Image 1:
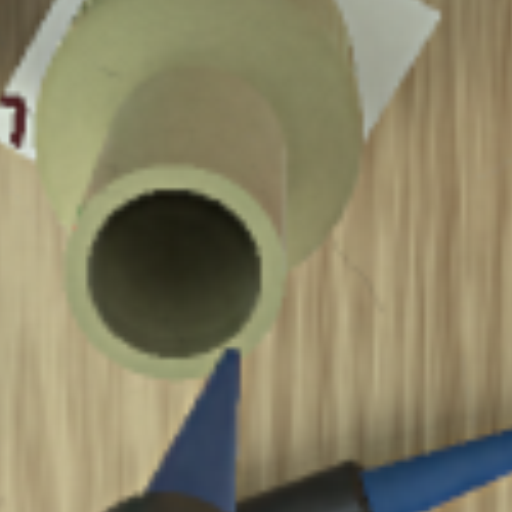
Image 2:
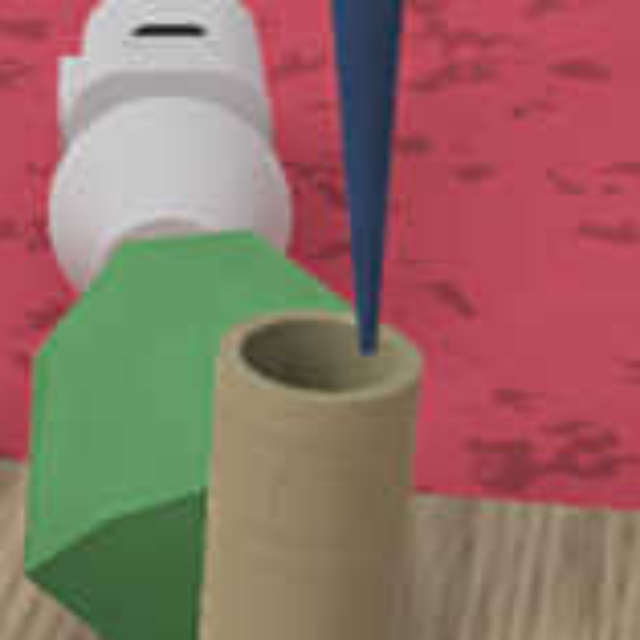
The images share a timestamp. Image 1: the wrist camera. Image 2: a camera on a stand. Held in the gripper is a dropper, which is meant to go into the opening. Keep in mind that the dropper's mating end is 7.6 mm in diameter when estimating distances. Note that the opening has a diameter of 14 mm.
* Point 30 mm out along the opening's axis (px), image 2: (342, 35)

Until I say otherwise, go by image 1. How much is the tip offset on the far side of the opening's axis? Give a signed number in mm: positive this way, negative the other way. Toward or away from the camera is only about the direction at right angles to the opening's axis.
4.9
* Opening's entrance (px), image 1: (174, 274)
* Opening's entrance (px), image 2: (319, 354)

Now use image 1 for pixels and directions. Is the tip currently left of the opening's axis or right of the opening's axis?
Right

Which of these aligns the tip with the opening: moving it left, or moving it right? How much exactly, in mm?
Left, 5.3 mm
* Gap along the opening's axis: 3.7 mm
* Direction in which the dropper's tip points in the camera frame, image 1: [0.08, -0.36, 0.93]
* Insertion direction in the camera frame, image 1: [0.01, -0.34, 0.94]
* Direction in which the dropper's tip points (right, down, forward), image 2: [0.03, 0.95, 0.31]
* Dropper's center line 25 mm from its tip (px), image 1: (198, 472)
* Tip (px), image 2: (367, 351)
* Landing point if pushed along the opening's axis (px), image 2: (364, 390)
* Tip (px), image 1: (231, 356)
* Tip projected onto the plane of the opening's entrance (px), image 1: (232, 342)
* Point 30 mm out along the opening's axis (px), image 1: (153, 395)

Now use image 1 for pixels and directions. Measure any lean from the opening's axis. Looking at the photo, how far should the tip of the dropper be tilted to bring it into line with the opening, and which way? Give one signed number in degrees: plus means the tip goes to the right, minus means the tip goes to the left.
-4°
